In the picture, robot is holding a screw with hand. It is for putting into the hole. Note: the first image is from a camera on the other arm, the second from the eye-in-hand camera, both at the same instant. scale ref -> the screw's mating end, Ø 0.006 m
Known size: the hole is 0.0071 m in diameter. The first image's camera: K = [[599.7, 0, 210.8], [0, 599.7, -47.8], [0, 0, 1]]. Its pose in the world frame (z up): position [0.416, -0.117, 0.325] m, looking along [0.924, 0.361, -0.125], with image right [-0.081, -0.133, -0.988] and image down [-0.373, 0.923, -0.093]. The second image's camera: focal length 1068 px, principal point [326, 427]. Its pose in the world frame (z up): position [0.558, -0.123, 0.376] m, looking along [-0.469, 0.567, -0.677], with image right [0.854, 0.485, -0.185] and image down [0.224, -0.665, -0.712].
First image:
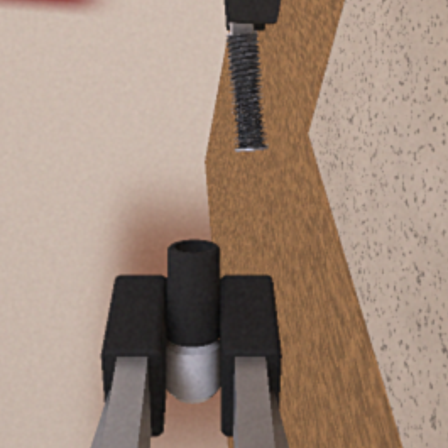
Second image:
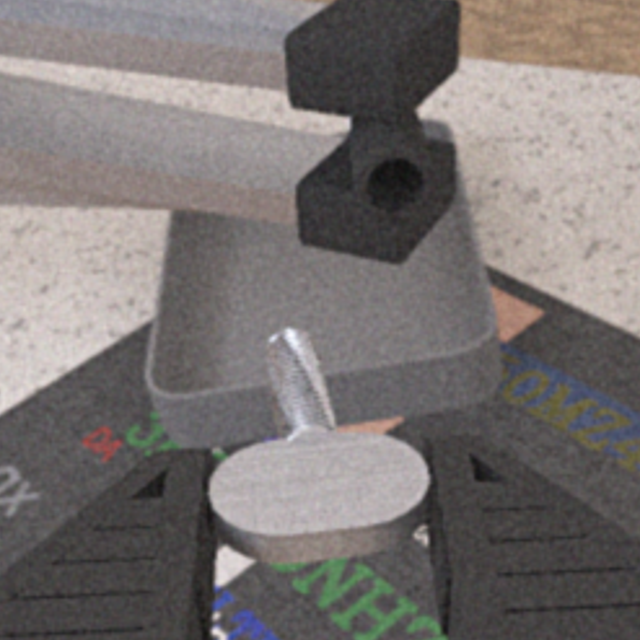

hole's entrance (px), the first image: [193, 246]
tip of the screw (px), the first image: [251, 150]
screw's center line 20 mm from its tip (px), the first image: [241, 31]
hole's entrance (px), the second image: [395, 185]
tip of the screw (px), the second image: [291, 350]
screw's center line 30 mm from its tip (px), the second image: [325, 521]
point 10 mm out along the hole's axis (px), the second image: [402, 226]
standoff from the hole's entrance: 18.8 mm
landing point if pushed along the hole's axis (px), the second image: [290, 264]
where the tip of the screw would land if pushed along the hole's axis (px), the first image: [252, 271]
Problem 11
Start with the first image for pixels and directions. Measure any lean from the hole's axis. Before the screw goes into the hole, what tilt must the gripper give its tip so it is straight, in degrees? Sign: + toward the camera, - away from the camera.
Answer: -5°
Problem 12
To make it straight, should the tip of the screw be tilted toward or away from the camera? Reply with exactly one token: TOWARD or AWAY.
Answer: AWAY
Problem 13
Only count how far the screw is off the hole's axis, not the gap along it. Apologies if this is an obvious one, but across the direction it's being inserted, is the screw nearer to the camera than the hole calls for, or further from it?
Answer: nearer
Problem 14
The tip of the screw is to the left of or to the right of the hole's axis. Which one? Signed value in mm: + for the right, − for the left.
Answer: 10.2
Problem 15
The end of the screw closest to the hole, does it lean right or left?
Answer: It leans right.
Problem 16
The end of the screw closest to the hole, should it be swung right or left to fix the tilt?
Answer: It should be swung left.
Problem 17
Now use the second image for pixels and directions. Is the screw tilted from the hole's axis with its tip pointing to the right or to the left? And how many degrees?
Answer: left, 6 deg
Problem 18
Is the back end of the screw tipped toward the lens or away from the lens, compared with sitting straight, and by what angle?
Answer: Toward the lens, 4°
